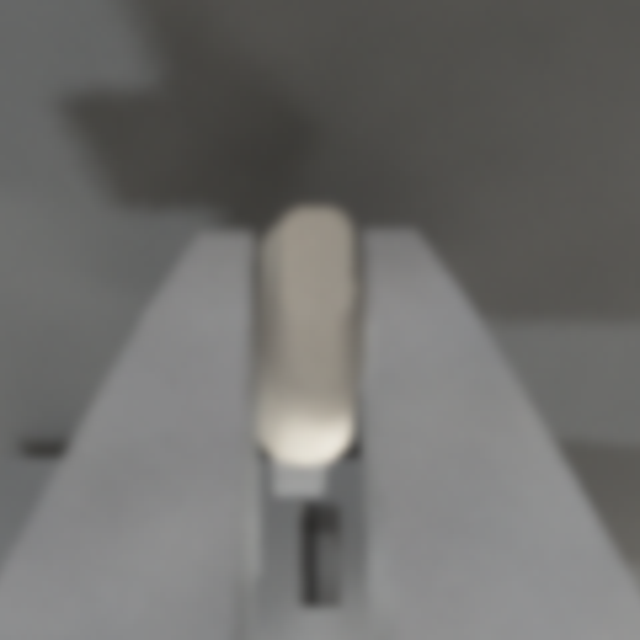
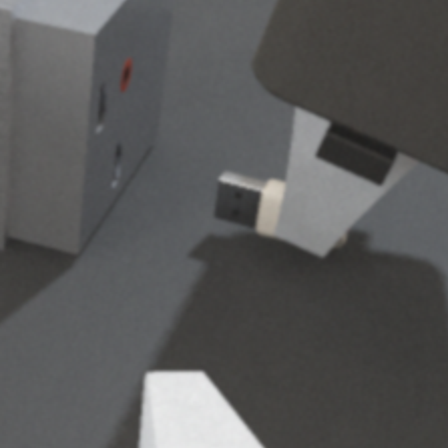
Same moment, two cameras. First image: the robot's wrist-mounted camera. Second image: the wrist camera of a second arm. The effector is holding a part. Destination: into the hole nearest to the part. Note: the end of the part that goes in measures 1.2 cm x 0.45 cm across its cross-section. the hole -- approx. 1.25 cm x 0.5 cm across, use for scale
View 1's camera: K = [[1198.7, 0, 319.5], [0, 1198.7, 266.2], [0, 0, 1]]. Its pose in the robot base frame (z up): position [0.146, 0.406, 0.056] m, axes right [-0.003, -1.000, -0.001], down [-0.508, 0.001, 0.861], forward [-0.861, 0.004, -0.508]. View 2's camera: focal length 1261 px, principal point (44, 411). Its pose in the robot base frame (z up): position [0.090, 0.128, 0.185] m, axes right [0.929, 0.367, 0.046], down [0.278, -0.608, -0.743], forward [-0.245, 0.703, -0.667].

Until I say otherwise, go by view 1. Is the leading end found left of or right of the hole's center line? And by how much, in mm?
2 mm left
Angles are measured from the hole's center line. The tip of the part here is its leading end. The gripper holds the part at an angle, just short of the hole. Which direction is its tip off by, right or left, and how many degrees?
Left, 3.4 degrees
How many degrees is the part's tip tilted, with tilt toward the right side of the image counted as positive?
-3.4°
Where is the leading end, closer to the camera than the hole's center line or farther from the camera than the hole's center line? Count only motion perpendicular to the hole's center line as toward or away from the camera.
farther
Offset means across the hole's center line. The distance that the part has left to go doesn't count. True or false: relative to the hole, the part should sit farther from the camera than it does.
False
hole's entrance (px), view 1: (319, 553)
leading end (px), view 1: (297, 436)
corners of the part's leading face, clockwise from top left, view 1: (274, 380), (319, 380), (322, 496), (274, 496)
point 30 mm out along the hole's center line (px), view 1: (318, 456)
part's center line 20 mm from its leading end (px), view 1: (307, 346)
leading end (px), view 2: (218, 194)
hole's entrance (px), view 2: (117, 163)
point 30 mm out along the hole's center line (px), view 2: (228, 190)
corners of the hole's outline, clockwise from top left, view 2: (122, 137), (118, 179), (112, 188), (116, 146)
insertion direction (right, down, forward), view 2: [-0.93, -0.28, 0.25]
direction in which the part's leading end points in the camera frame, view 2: [-0.91, -0.31, 0.29]
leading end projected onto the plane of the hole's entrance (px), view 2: (119, 170)
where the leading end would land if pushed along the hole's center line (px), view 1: (302, 527)
